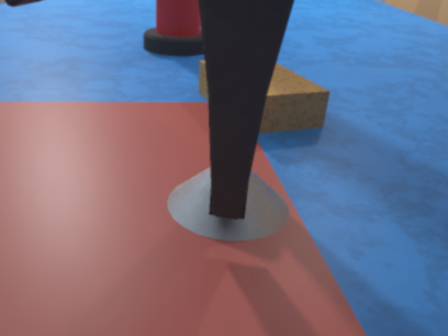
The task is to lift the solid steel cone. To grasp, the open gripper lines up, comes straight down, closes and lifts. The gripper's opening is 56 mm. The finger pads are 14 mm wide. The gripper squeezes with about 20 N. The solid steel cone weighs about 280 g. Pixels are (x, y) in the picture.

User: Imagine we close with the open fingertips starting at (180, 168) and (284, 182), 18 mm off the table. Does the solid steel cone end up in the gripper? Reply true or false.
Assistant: false
